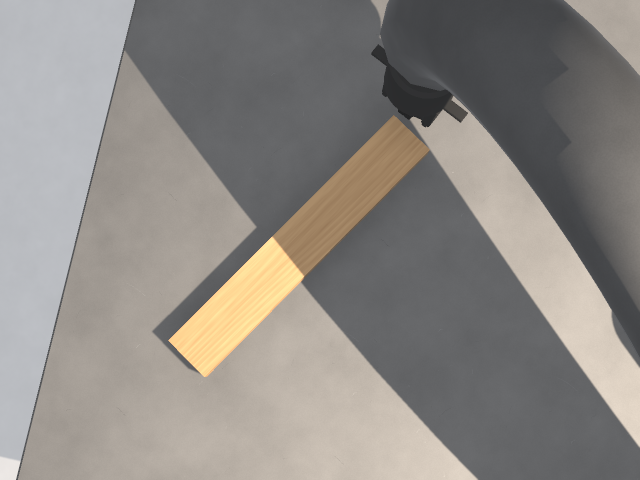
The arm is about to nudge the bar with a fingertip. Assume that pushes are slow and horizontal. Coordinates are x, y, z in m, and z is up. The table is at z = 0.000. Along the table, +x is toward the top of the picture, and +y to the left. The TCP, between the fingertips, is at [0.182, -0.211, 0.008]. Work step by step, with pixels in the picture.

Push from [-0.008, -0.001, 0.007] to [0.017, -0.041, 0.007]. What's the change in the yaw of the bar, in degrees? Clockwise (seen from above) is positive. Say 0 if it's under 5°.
Center of mass: [300, 245]
Path: [156, 335] to [205, 303]
Looking along the push, its line passes 0.001 m left of the center of mass.
That leaves almost no lever to turn it.
Answer: 0
